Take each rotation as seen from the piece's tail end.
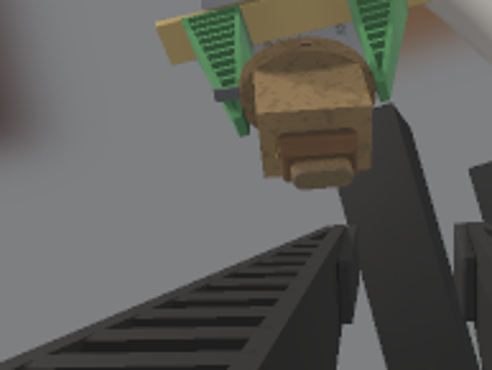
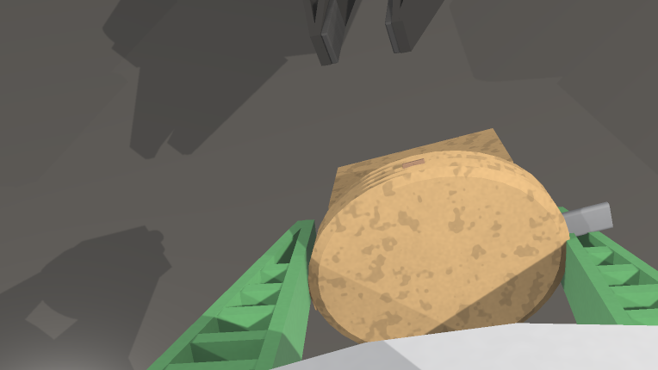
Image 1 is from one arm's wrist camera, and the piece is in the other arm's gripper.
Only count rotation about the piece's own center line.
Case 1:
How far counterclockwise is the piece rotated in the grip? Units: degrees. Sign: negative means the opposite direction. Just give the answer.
+12
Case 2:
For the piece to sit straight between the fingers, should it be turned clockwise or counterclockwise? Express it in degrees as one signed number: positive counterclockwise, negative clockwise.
-12
